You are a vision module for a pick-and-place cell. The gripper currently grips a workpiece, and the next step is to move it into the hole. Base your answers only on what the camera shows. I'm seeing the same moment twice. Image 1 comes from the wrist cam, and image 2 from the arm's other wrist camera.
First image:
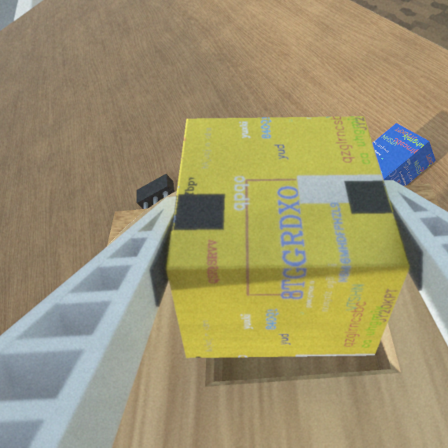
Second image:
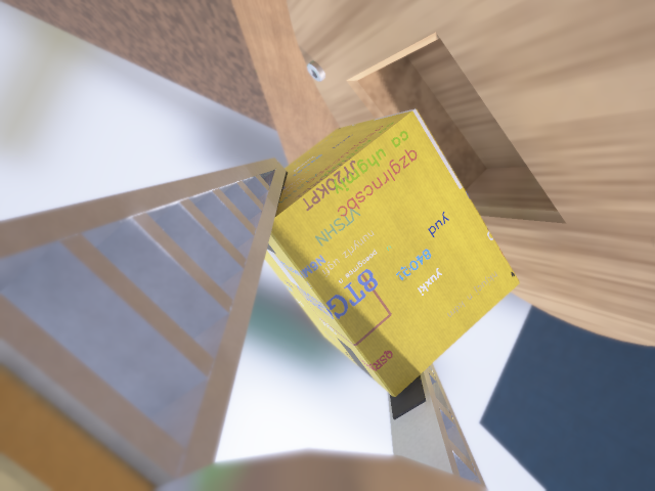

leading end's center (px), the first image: [275, 276]
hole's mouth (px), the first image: [292, 293]
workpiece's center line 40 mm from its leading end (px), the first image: [280, 180]
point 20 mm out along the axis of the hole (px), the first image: [290, 256]
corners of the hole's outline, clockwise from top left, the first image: [215, 237], [356, 225], [391, 366], [212, 379]
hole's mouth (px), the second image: [442, 143]
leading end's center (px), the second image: [419, 196]
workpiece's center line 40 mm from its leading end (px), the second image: [302, 293]
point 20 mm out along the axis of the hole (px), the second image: [392, 192]
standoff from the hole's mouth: 16.1 mm
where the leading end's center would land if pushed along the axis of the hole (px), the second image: [460, 156]
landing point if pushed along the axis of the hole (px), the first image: [278, 305]
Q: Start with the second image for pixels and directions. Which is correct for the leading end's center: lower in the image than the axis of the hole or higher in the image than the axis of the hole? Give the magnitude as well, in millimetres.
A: lower, 5.8 mm
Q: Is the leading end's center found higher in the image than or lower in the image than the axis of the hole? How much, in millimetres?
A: lower, 5.8 mm
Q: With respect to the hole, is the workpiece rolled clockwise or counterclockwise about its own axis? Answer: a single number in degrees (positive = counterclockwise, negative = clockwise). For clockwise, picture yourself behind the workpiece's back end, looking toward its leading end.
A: -1
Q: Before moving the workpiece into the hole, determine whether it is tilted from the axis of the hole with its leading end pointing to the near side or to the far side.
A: far side
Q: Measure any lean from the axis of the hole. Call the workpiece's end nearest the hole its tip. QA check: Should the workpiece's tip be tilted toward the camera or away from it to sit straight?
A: The tip should be tilted 2° toward the camera.
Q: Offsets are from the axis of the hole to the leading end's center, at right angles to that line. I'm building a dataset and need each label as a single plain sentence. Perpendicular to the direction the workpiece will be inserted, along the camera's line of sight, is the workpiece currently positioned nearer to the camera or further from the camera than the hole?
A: It is positioned nearer to the camera.
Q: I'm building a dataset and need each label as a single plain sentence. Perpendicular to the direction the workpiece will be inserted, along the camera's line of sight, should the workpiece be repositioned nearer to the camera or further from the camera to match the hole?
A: It should be repositioned further from the camera.
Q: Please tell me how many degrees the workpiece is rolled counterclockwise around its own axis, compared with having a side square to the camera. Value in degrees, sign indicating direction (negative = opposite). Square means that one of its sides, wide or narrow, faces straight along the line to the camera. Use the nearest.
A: -19
